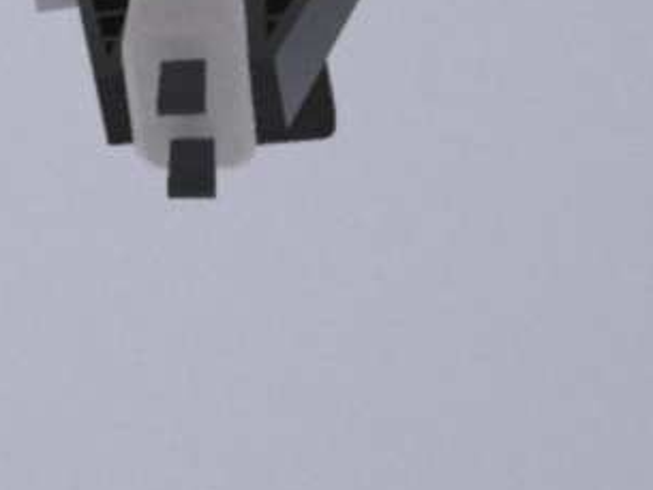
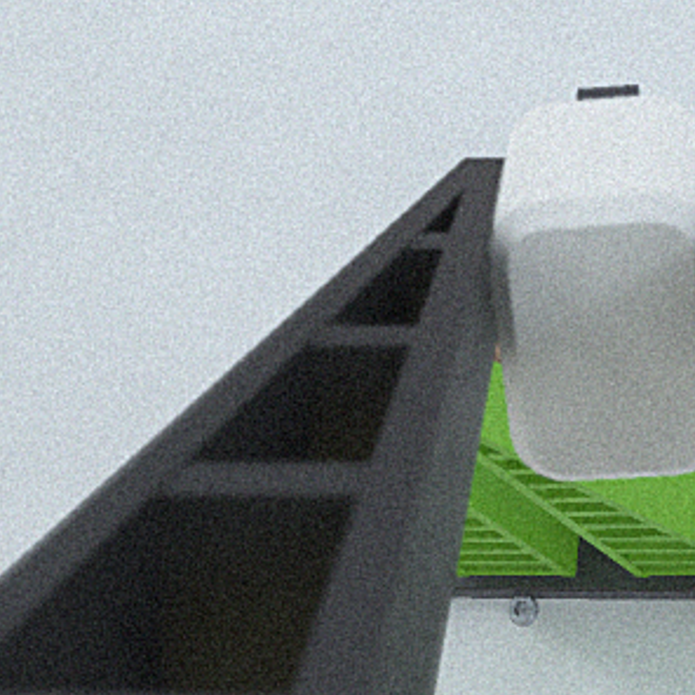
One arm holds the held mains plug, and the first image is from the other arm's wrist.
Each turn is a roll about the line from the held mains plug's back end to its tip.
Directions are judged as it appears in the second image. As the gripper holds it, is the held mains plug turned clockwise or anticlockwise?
Anticlockwise
